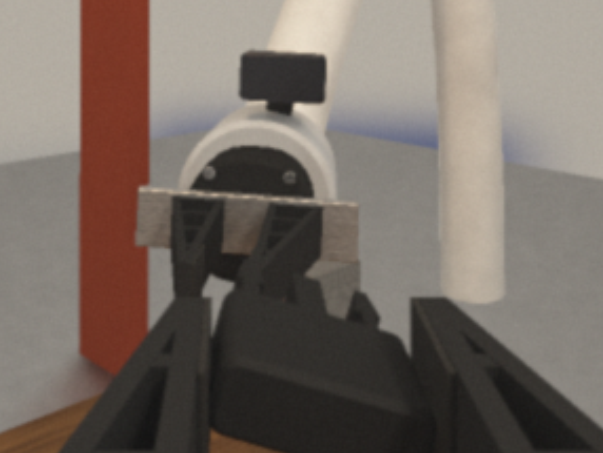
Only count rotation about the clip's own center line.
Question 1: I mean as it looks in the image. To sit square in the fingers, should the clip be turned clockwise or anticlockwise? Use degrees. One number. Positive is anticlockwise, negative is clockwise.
16
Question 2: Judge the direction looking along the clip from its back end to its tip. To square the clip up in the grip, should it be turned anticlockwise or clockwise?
anticlockwise
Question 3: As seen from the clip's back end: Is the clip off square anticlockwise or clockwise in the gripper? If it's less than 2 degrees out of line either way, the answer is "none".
clockwise
